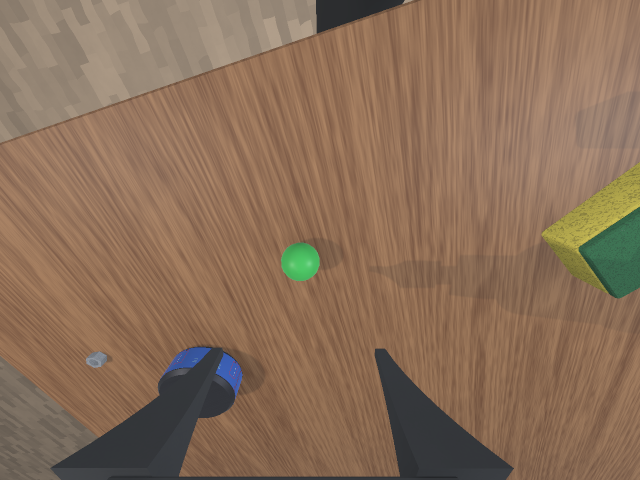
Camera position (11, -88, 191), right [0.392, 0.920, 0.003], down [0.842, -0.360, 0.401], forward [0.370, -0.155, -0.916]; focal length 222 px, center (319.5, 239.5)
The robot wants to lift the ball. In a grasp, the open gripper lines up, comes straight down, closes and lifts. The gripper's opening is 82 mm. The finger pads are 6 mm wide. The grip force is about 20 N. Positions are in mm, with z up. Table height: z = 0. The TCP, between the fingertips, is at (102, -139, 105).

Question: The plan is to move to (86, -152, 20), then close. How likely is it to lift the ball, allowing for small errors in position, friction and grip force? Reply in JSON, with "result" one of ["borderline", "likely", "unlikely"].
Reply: {"result": "likely"}

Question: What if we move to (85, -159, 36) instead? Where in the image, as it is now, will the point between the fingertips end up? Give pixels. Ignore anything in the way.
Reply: (274, 271)

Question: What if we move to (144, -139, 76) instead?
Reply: (327, 354)

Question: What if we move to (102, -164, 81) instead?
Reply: (267, 330)

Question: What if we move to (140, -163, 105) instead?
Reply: (290, 402)
